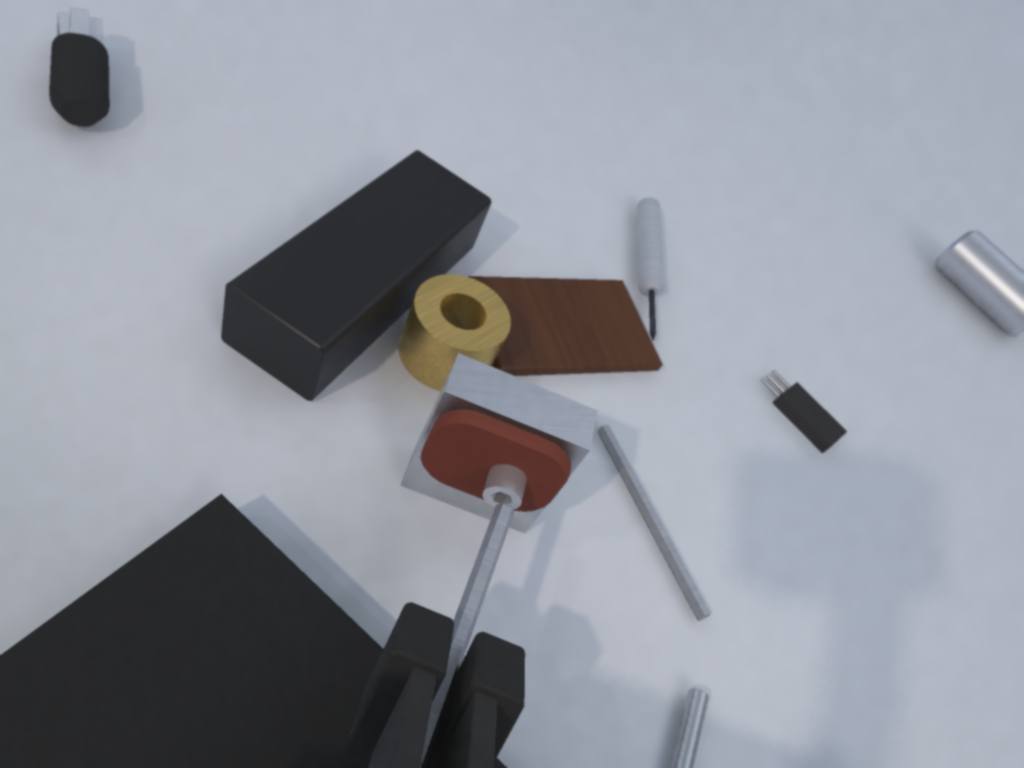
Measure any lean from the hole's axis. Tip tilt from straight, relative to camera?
2° toward the camera.

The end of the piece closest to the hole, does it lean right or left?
It leans right.

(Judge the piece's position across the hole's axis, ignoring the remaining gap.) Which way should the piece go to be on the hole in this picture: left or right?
left

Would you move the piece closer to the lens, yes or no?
No

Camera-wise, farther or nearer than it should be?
Nearer
